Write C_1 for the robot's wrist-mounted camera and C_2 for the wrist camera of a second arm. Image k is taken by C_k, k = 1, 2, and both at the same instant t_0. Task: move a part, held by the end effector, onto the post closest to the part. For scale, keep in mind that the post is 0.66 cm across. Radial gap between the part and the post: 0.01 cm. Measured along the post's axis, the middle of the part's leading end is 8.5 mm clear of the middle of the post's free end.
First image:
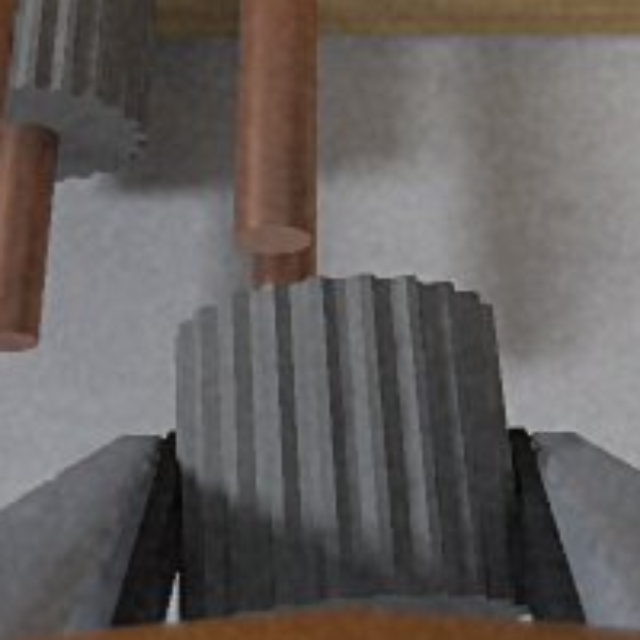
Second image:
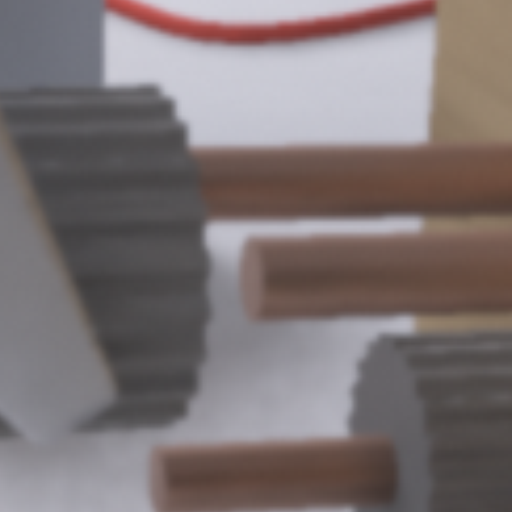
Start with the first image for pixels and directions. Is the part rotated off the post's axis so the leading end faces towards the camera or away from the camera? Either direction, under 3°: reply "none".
none
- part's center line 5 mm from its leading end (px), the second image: (92, 260)
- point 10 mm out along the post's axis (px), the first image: (269, 362)
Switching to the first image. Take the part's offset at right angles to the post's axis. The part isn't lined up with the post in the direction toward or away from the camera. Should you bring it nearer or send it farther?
Farther
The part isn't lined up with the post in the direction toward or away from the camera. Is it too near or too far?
Too near
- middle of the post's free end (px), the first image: (271, 240)
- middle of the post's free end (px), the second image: (250, 279)
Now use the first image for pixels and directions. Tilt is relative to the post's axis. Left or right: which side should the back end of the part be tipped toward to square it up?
Left
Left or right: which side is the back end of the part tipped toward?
Right
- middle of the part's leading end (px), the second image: (158, 256)
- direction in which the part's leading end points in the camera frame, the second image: [0.93, -0.09, 0.34]
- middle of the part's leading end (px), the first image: (335, 328)
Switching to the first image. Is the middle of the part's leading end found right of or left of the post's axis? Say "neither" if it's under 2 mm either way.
right
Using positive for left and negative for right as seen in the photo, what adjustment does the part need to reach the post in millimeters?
+5 mm
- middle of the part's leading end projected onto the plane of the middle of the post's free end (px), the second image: (271, 253)
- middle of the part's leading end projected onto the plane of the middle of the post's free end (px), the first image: (334, 224)
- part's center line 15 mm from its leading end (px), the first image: (349, 534)
